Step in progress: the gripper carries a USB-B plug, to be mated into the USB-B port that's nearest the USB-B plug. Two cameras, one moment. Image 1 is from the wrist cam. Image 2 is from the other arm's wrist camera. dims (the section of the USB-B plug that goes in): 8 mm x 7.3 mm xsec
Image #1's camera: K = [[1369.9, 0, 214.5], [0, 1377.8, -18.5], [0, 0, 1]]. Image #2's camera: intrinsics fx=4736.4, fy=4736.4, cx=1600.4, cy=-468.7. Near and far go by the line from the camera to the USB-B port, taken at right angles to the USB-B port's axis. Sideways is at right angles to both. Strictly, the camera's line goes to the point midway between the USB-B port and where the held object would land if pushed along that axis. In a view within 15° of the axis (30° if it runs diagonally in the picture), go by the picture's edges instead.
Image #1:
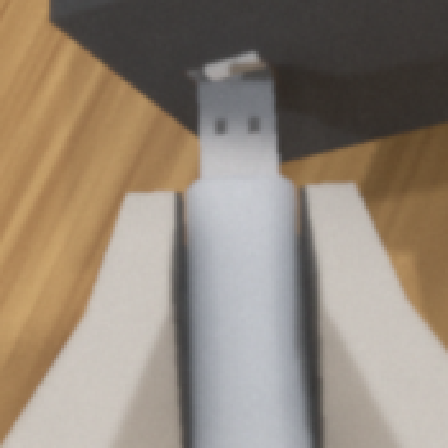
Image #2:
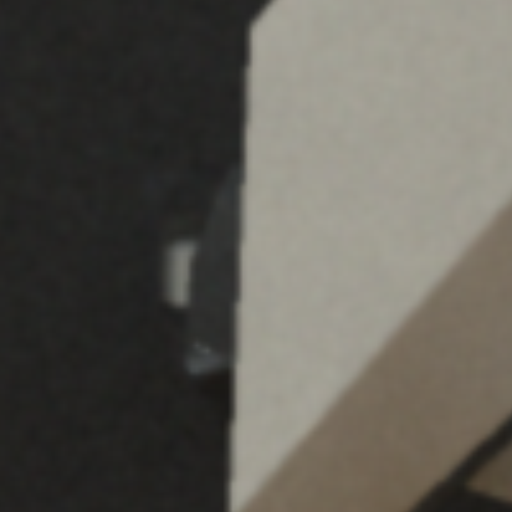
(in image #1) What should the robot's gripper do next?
Twist the USB-B plug 25 degrees counterclockwise, as seen from its back end. Then slide it straight in.
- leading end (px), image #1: (235, 94)
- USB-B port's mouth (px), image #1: (235, 76)
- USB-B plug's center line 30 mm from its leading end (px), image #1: (248, 365)
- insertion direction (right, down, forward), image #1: [-0.04, -0.85, 0.53]
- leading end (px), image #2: (280, 279)
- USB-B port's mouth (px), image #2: (259, 272)
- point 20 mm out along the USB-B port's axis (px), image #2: (471, 332)
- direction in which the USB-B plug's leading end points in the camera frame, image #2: [-0.62, 0.02, 0.78]
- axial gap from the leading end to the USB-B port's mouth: 2.2 mm
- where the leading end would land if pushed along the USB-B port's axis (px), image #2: (258, 273)
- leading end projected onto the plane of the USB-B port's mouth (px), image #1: (235, 76)
